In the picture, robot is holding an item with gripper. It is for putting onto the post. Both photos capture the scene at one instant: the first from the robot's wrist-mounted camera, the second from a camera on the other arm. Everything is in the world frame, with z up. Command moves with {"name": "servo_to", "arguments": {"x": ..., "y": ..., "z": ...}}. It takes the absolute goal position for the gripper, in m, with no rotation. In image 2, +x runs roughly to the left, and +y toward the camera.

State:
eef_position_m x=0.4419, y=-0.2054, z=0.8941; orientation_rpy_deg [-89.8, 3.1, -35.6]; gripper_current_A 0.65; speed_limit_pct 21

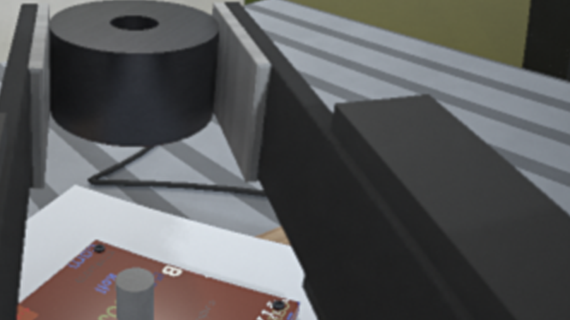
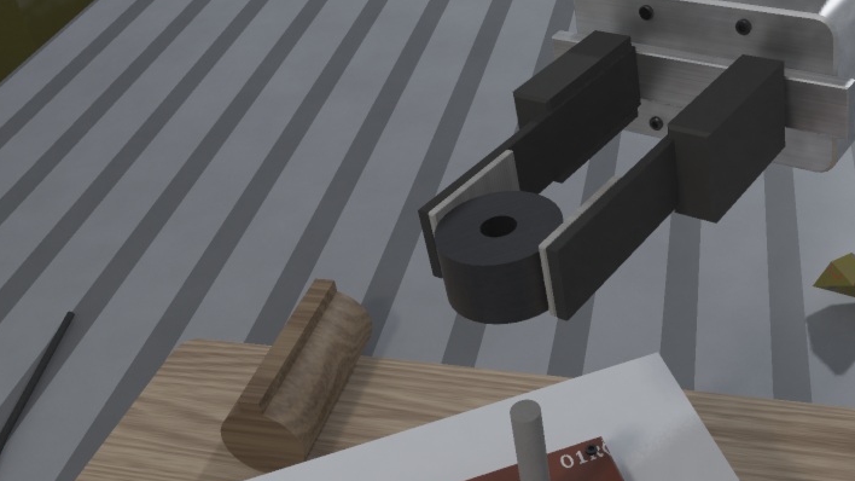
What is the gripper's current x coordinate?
0.4419
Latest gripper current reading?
0.65 A
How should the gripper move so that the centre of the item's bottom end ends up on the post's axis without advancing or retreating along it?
{"name": "servo_to", "arguments": {"x": 0.4425, "y": -0.2047, "z": 0.8941}}
